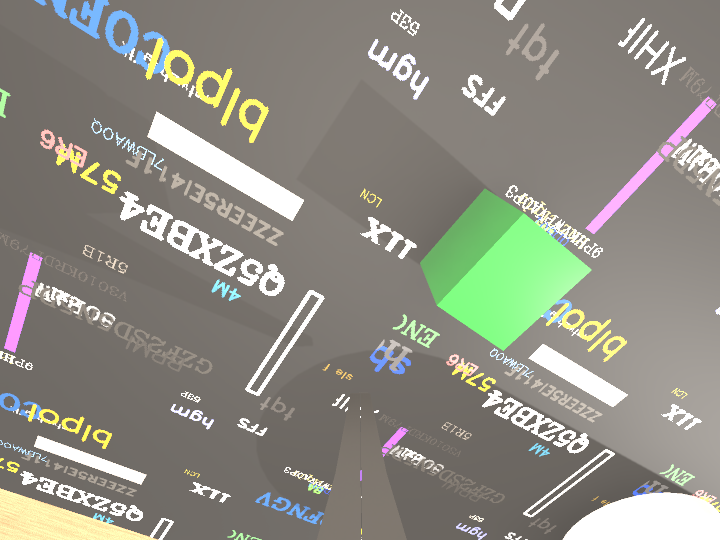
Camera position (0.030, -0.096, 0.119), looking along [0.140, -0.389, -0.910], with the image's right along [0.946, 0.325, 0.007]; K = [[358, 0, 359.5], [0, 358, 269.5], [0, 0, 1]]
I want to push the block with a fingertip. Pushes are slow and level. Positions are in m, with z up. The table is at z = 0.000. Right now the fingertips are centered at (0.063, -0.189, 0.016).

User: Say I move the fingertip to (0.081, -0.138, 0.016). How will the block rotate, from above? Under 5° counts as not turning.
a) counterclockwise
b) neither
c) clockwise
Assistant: b
